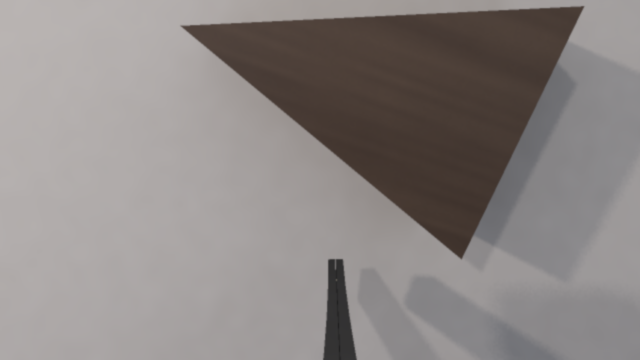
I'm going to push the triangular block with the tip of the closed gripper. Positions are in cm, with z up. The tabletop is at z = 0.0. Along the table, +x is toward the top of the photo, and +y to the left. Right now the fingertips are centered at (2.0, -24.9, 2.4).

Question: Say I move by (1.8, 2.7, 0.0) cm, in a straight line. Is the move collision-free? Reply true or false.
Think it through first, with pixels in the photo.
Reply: Path of the gripper's tip: (335, 276) to (255, 228)
Height above the table: 2.4 cm to 2.4 cm
Nothing is in the way.
Answer: true

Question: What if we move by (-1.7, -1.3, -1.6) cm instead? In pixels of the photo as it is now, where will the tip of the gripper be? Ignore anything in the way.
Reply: (368, 293)
